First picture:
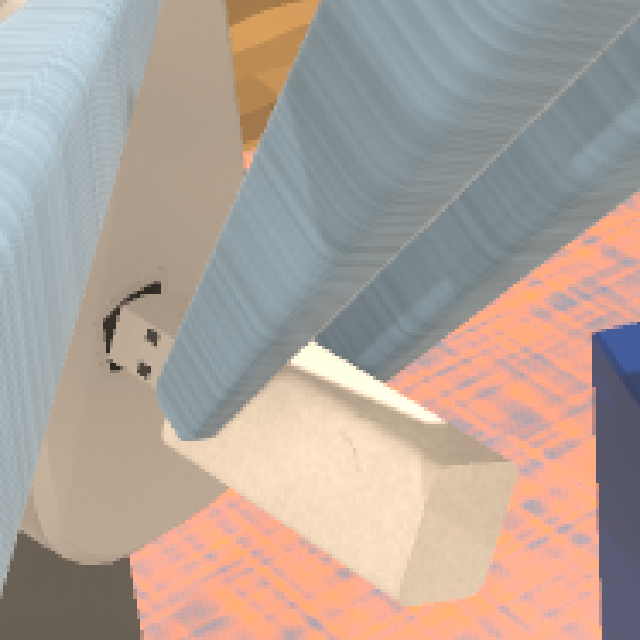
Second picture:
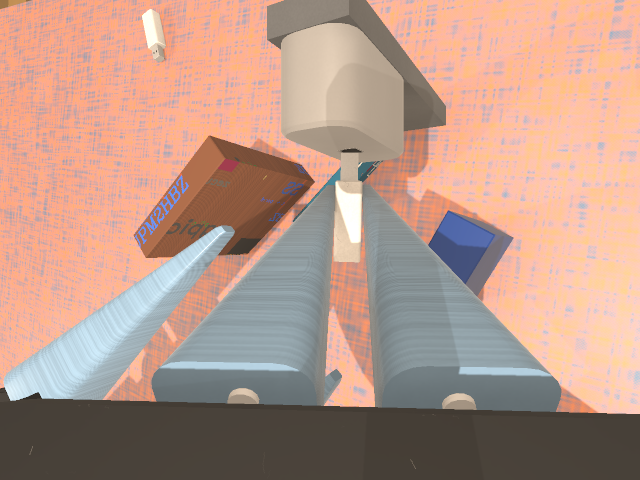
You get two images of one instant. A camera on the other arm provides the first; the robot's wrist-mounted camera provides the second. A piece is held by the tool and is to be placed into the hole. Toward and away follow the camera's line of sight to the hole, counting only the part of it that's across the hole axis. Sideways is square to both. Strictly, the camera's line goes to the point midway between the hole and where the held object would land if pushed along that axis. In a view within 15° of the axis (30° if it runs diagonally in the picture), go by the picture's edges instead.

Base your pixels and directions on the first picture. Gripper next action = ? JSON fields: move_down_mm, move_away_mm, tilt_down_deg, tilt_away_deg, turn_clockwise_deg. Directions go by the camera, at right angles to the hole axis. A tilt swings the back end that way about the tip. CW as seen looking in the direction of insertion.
{"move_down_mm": 0.3, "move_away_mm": 0.5, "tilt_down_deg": -3, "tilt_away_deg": 1, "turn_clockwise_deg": -25}
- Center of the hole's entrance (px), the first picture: (135, 330)
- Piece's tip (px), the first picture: (141, 330)
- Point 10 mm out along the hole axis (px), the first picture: (200, 365)
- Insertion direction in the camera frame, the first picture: [-0.70, -0.32, 0.64]
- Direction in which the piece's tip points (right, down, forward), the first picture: [-0.66, -0.37, 0.65]
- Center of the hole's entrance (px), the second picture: (350, 151)
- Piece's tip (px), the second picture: (349, 153)
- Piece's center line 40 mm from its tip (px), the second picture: (347, 247)
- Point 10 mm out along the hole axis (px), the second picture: (350, 174)
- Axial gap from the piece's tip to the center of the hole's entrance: 1 mm
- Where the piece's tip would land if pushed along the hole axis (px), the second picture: (349, 150)
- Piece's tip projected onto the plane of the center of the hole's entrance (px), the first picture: (133, 326)
